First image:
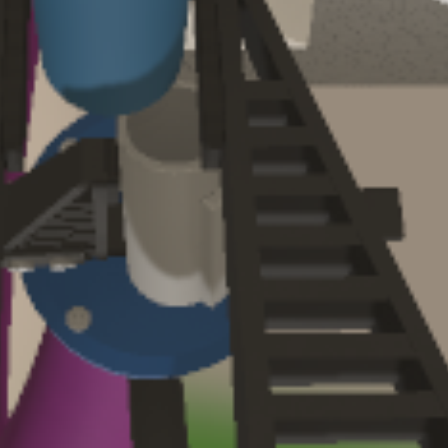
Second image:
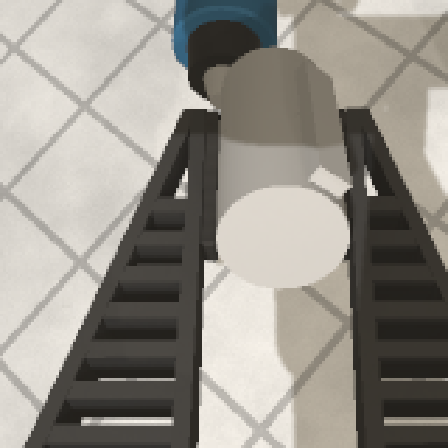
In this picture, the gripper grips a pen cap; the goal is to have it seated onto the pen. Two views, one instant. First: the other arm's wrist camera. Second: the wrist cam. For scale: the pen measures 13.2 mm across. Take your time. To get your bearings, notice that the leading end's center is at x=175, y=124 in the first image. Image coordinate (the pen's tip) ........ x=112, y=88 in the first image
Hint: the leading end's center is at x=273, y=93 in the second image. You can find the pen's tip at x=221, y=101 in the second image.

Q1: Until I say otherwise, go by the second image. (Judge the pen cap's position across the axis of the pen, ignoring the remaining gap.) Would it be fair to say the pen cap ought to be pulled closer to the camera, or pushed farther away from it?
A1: pushed
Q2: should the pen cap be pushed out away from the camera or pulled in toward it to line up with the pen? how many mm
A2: pushed out away from the camera, 5.2 mm
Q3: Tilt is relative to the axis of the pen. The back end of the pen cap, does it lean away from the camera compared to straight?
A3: No
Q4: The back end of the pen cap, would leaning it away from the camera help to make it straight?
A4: Yes
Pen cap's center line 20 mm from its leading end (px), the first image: x=176, y=204
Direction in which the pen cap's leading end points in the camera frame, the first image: [-0.05, -0.67, -0.74]
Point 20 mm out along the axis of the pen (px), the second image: x=217, y=199
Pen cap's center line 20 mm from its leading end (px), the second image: x=278, y=163
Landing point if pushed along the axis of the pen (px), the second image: x=273, y=81
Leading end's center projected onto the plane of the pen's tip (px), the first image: x=175, y=117
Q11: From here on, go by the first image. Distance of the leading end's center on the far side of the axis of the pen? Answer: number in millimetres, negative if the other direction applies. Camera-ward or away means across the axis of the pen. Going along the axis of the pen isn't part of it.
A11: -3.8
